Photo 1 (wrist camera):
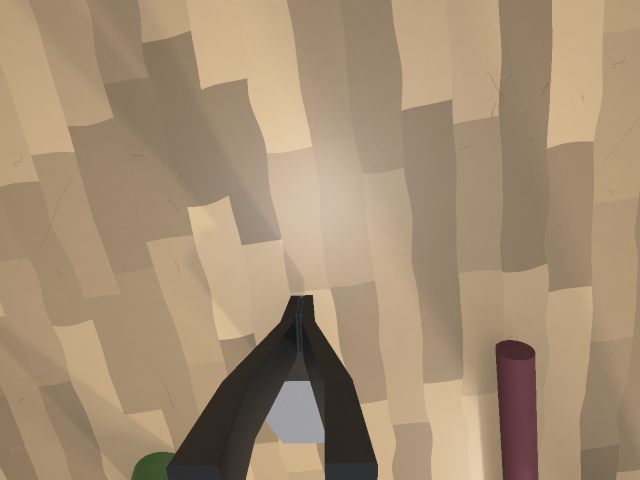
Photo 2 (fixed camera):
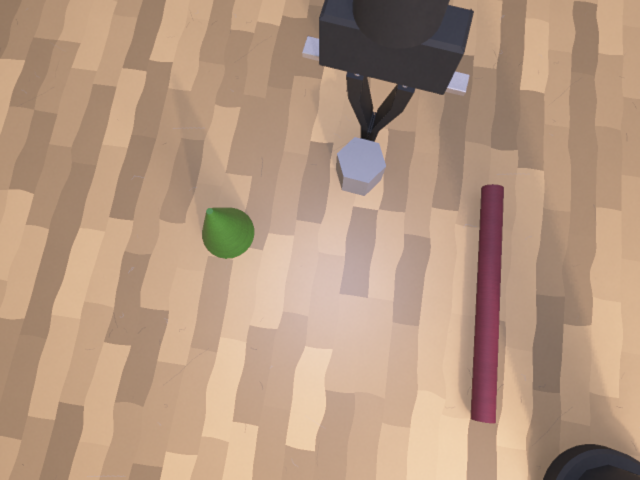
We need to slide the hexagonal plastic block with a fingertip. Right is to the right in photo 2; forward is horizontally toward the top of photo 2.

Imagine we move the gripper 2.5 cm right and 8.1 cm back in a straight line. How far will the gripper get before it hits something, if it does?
About 1.3 cm
